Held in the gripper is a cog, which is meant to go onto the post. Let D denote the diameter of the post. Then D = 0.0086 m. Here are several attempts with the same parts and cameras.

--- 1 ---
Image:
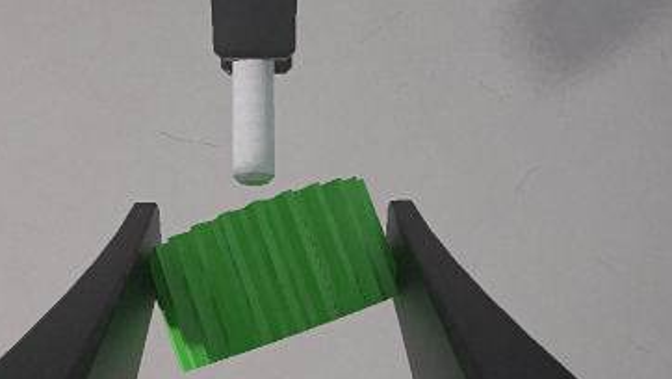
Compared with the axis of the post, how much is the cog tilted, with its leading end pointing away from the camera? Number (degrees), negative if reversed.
1
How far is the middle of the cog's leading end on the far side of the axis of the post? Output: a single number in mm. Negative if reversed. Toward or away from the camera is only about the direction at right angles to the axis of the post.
0.0

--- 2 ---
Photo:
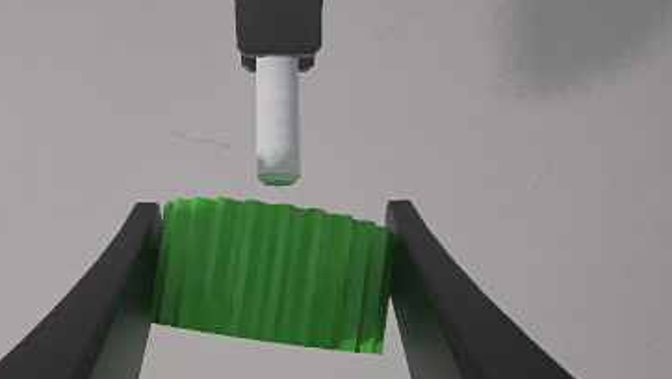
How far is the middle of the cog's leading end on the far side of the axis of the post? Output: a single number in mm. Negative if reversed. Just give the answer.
4.4

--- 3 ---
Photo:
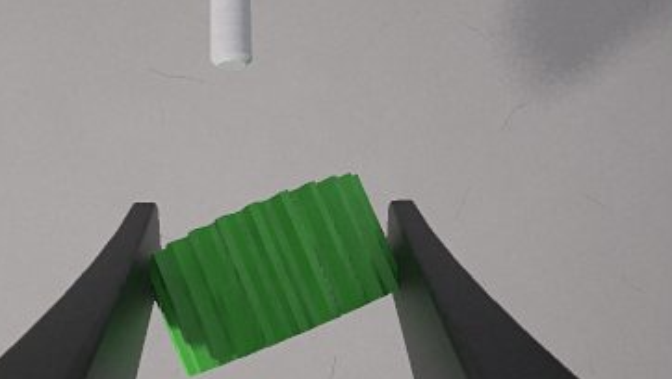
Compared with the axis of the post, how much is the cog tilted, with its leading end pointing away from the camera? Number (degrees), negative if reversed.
1
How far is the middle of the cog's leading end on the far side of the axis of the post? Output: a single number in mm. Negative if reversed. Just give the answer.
2.8
